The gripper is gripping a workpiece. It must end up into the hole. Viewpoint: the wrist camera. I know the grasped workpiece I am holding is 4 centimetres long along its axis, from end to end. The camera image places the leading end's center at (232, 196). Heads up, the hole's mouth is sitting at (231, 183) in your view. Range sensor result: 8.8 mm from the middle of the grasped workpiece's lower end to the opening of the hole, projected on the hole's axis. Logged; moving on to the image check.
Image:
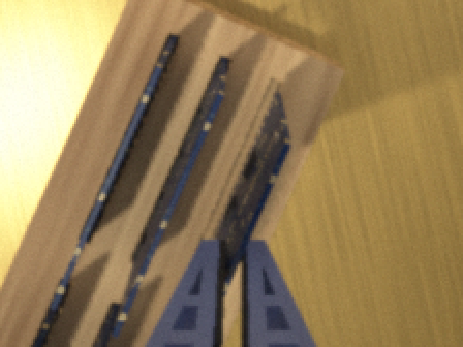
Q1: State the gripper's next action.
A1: It's lined up and straight, so push it straight in.
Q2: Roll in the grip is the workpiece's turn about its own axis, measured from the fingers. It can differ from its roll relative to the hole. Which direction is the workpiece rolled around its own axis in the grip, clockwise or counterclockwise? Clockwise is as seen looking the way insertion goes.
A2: Clockwise
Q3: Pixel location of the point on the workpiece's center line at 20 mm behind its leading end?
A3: (231, 232)
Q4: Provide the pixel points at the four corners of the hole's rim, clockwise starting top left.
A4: (271, 78), (282, 82), (191, 288), (181, 283)
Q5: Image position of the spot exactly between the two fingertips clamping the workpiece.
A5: (233, 248)
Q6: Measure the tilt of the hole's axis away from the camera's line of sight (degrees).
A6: 24
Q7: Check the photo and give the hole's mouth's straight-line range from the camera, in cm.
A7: 20.9 cm
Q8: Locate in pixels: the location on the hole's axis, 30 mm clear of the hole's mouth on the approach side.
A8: (230, 234)
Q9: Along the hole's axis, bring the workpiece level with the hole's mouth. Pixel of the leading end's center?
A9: (232, 183)
